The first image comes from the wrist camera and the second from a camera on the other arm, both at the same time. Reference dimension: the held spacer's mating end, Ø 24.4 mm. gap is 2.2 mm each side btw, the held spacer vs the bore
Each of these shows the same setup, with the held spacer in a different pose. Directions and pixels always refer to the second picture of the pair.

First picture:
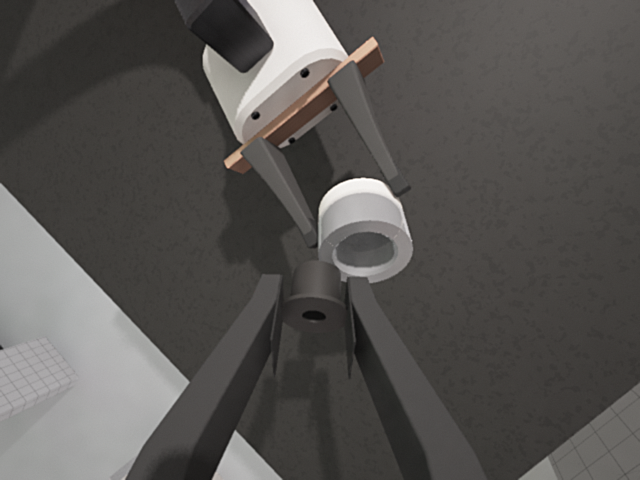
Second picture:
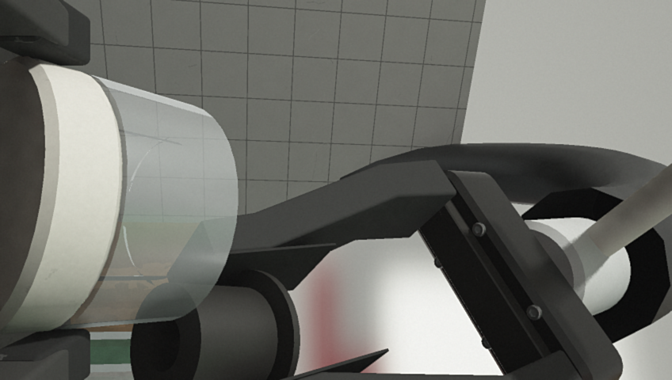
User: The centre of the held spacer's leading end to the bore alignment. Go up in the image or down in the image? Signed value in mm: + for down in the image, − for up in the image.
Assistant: -27.1
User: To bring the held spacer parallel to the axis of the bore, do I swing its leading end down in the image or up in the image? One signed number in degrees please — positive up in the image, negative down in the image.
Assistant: -4
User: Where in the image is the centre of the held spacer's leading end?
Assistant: (163, 342)
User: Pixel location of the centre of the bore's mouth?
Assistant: (166, 210)

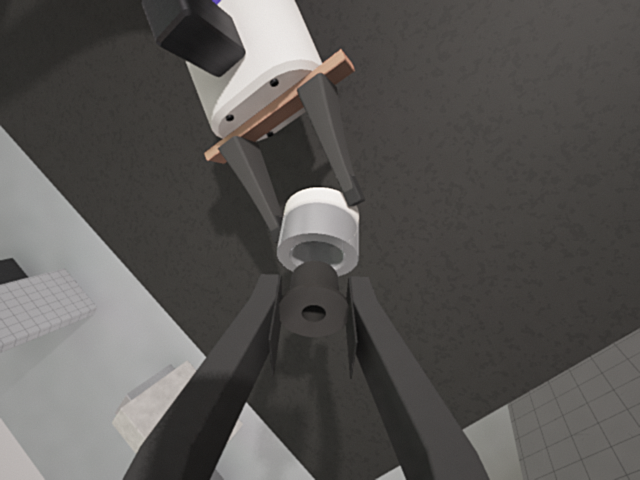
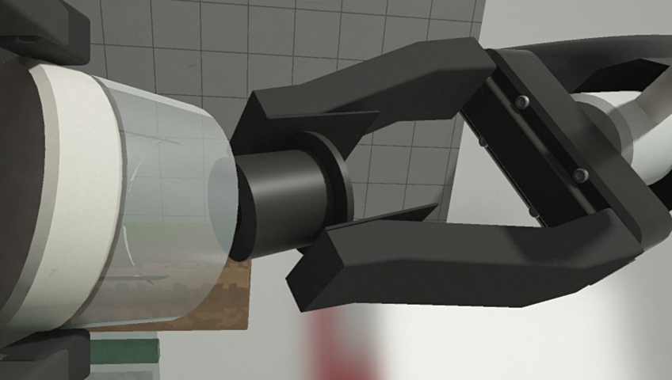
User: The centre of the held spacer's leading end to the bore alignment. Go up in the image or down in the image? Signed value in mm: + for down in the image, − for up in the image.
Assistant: +1.6
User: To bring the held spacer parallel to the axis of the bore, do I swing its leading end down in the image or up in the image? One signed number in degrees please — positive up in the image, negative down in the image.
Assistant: +15
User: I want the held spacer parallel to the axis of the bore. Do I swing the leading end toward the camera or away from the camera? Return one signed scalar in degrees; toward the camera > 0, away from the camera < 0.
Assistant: +14
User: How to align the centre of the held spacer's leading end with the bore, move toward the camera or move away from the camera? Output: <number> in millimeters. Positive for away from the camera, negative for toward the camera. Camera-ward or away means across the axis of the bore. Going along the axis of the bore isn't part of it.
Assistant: +2.3
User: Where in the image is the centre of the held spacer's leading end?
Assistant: (230, 209)
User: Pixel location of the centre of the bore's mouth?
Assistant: (166, 210)
